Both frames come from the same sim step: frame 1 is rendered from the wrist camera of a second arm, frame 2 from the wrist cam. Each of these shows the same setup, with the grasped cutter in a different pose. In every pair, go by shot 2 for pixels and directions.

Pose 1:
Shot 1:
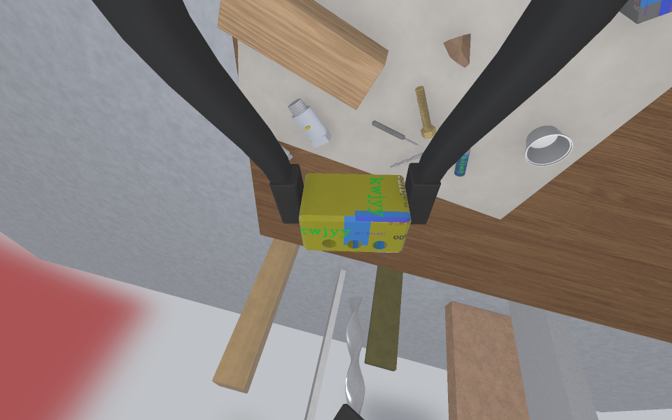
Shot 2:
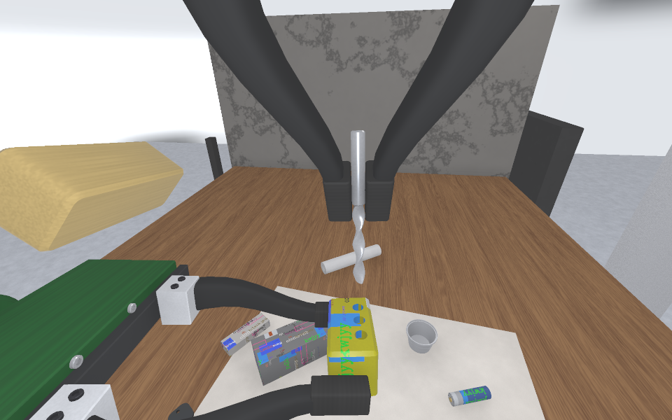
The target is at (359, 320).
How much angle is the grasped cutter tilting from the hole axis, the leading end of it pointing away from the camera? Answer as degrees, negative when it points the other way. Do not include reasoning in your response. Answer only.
0.0
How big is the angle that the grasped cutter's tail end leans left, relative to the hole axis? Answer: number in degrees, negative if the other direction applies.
0.0
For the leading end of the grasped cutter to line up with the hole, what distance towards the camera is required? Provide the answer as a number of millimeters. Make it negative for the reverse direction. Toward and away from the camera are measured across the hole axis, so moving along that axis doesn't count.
0.0
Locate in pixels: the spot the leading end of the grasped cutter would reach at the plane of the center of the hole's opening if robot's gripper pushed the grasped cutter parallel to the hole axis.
(359, 320)

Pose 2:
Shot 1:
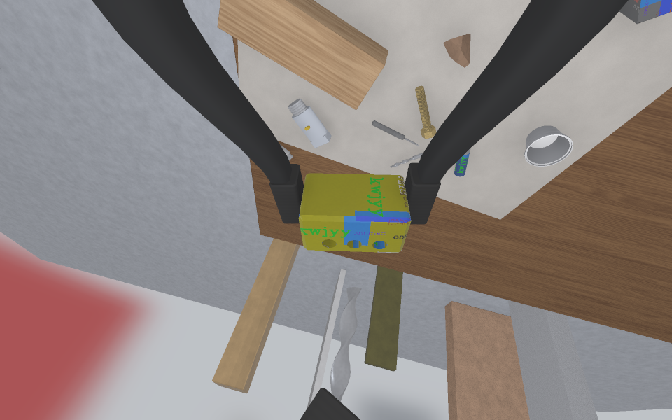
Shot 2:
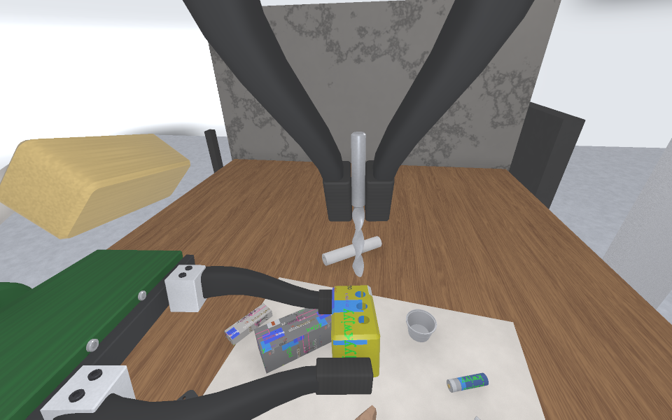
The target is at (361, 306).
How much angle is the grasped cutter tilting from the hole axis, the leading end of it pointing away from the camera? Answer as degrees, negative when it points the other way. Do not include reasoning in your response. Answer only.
8.6
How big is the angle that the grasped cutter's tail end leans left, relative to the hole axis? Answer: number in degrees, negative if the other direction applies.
-0.6
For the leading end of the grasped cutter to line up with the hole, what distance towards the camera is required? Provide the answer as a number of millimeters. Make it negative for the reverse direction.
-0.4
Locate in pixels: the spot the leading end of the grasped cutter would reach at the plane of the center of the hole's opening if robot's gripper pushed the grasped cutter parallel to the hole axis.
(358, 306)

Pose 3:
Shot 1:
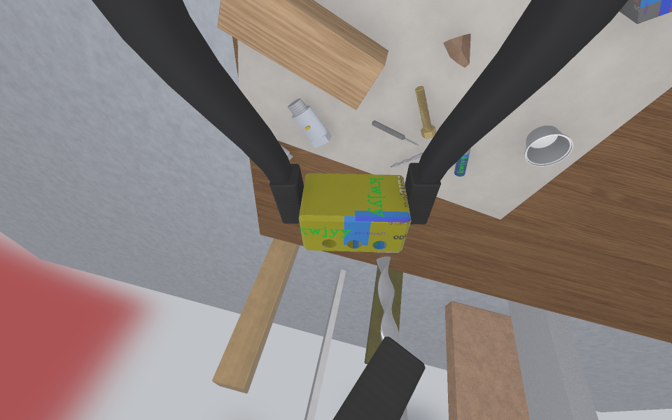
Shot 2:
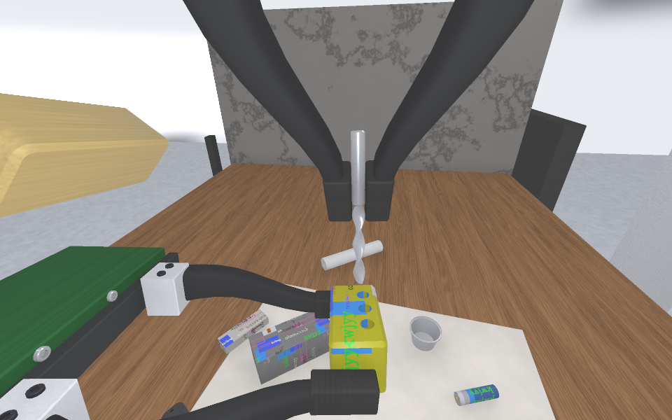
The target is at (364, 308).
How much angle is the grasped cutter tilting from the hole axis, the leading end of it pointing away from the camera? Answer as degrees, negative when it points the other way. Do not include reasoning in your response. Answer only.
0.0
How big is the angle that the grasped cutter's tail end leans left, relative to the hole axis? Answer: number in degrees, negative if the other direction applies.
0.0
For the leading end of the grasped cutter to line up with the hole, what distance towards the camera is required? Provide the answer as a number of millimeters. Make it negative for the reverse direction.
10.1
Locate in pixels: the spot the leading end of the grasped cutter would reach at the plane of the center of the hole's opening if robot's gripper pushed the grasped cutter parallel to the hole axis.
(359, 294)

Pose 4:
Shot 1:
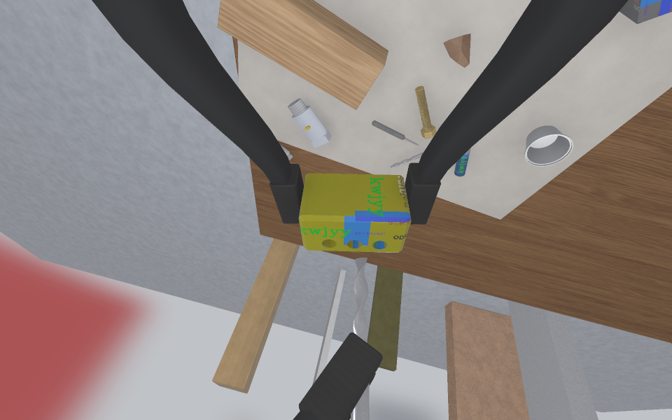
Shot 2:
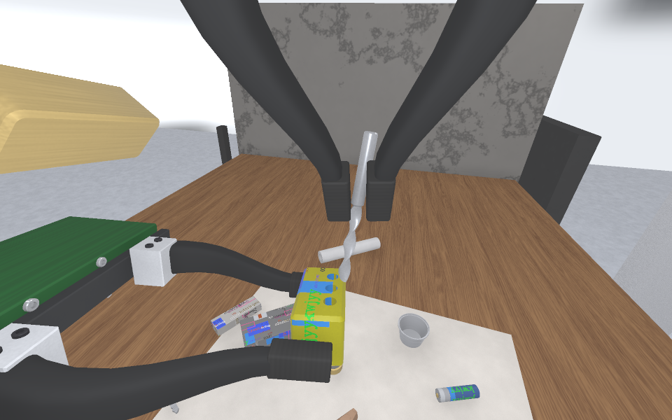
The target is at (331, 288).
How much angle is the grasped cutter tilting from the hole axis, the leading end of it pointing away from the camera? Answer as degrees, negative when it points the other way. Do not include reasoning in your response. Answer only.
1.2
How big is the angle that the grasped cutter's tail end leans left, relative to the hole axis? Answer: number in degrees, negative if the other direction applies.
-7.9
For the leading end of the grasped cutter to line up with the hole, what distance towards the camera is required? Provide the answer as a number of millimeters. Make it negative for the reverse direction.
2.6
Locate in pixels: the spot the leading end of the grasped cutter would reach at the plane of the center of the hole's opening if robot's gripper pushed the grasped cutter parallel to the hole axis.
(342, 285)

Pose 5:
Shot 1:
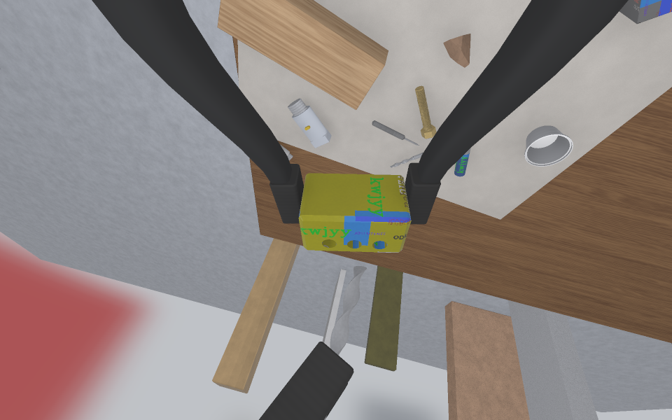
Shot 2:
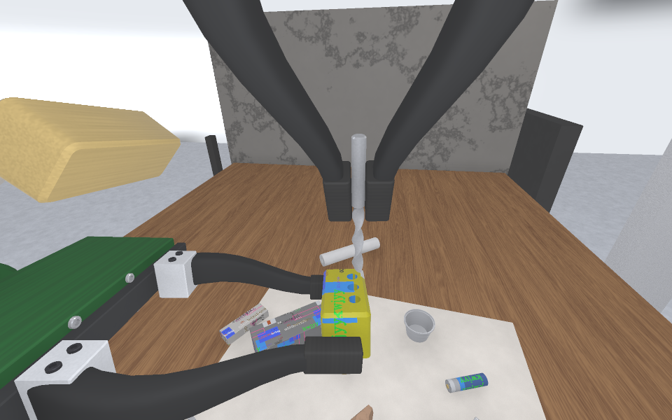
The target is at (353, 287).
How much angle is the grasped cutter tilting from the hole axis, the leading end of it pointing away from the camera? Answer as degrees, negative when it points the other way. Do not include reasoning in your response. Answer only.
15.6
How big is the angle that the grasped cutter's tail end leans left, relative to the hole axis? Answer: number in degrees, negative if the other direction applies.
-0.7
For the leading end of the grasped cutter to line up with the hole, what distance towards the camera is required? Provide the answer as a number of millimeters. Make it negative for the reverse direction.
2.3
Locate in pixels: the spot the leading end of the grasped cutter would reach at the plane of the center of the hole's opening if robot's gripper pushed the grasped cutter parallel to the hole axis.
(357, 284)
